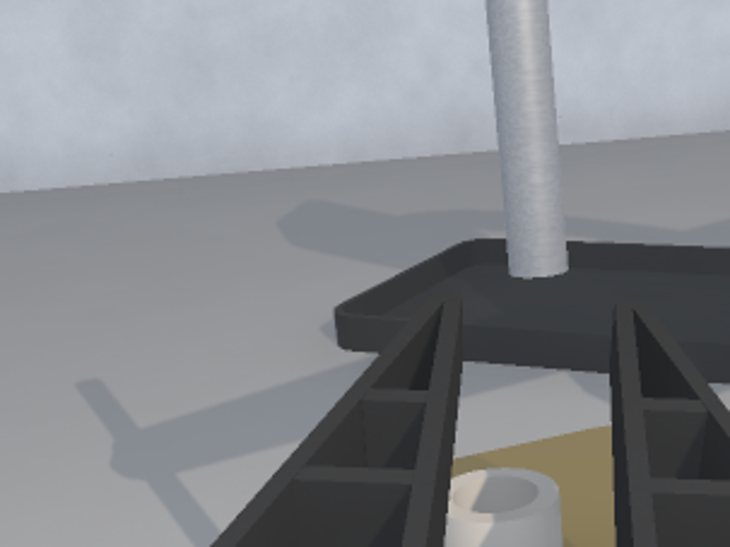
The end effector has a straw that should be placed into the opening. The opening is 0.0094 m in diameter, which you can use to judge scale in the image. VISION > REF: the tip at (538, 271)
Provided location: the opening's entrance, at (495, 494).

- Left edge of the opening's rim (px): (452, 497)
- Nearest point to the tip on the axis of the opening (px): (478, 278)
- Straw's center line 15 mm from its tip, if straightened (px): (529, 123)
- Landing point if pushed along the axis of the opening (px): (552, 486)
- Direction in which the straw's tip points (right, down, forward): [0.09, 0.96, 0.27]
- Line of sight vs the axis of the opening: 65.2 deg

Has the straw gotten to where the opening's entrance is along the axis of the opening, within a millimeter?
No

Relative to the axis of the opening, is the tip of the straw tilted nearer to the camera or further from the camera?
Nearer

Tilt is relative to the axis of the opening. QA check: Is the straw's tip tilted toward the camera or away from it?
The tip is tilted 3.7° toward the camera.

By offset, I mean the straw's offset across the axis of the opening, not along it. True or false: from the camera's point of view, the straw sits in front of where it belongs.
False

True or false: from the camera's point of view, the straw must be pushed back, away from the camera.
False
